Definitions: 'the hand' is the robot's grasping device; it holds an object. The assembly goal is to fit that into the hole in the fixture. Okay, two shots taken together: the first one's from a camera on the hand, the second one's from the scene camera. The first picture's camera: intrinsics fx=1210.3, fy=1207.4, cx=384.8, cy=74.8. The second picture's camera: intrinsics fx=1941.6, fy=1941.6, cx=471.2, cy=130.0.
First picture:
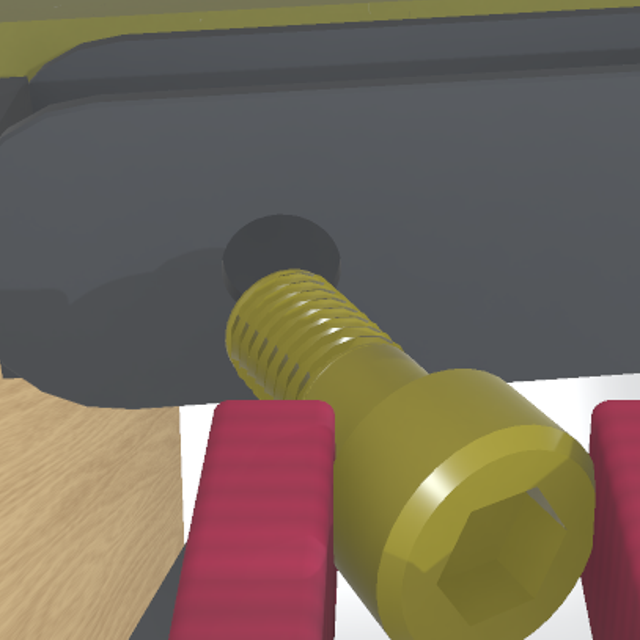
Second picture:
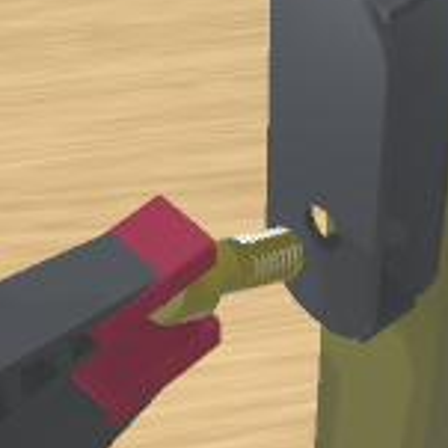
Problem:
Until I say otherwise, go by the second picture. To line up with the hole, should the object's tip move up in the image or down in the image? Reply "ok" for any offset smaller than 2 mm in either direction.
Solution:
ok
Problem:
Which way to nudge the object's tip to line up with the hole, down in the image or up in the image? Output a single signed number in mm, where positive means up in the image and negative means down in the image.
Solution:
0
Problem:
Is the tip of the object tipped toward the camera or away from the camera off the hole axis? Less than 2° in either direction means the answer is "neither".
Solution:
Away
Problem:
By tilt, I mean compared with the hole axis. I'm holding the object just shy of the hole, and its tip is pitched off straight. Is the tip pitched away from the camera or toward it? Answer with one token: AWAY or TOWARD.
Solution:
AWAY
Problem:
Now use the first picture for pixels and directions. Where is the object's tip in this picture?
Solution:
[281, 324]
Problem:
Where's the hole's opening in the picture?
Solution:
[281, 268]
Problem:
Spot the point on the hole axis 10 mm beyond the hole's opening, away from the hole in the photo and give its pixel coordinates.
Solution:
[280, 319]
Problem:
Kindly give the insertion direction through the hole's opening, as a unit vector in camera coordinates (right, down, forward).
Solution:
[-0.07, -0.34, 0.94]
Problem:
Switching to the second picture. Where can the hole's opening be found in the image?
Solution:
[322, 229]
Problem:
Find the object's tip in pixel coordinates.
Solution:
[285, 253]
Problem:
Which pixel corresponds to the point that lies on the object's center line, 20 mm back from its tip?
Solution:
[218, 267]
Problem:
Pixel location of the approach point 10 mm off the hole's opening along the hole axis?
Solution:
[288, 251]
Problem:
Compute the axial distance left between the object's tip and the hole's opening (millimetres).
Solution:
11 mm
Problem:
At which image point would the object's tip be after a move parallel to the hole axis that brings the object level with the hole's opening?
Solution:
[322, 229]
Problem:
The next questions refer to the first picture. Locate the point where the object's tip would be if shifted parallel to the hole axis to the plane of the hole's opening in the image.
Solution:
[282, 268]
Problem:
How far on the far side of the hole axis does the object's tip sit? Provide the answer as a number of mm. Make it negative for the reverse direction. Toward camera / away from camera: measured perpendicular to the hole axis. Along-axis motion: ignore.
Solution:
0
